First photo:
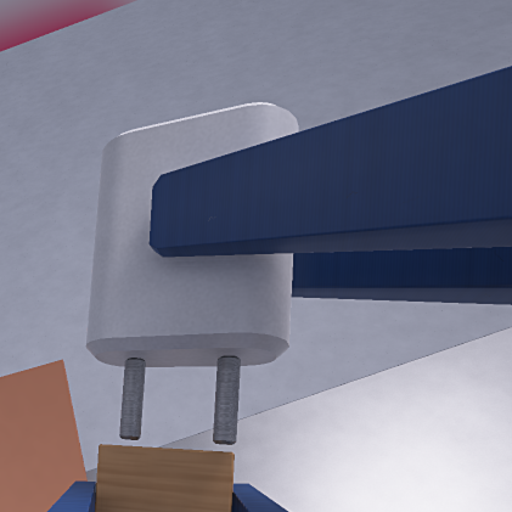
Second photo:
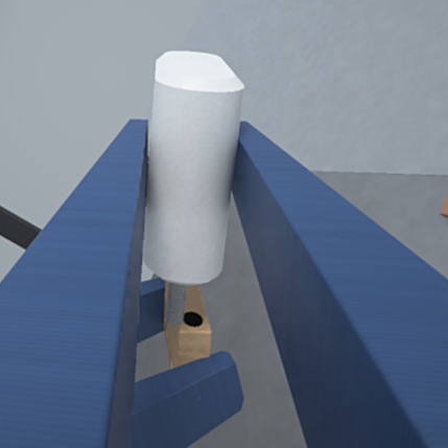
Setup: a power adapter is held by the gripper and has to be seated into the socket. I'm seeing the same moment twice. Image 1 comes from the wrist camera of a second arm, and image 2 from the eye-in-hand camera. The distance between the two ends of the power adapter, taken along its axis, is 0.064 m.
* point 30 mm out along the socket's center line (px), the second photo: (191, 192)
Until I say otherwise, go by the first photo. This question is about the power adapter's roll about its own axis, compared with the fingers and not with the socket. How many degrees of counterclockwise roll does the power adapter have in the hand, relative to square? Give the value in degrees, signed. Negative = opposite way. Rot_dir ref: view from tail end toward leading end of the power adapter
0
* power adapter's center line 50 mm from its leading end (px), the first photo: (190, 202)
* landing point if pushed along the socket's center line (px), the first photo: (174, 448)
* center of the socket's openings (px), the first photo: (166, 448)
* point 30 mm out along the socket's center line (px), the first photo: (174, 306)
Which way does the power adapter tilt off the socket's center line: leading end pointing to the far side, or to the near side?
near side
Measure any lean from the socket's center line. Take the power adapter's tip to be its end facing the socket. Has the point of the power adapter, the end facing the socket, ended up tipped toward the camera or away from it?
Toward the camera
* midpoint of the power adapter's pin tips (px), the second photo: (173, 294)
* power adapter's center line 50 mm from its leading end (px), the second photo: (190, 117)
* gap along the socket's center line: 1.4 mm
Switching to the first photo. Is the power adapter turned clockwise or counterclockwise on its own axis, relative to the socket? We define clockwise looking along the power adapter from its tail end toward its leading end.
clockwise
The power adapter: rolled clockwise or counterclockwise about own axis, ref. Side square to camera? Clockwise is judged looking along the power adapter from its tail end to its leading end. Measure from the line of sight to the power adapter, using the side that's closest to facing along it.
clockwise
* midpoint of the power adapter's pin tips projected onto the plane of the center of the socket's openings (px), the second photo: (173, 298)
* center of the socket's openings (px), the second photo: (186, 292)
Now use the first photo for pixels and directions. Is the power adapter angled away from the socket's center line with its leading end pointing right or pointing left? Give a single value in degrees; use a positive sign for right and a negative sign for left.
-1
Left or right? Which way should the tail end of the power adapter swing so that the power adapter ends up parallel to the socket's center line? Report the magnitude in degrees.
left, 1°
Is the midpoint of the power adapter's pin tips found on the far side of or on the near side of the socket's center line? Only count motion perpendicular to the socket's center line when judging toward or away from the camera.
near side
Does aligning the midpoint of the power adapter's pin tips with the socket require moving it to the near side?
no
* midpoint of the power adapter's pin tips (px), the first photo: (175, 441)
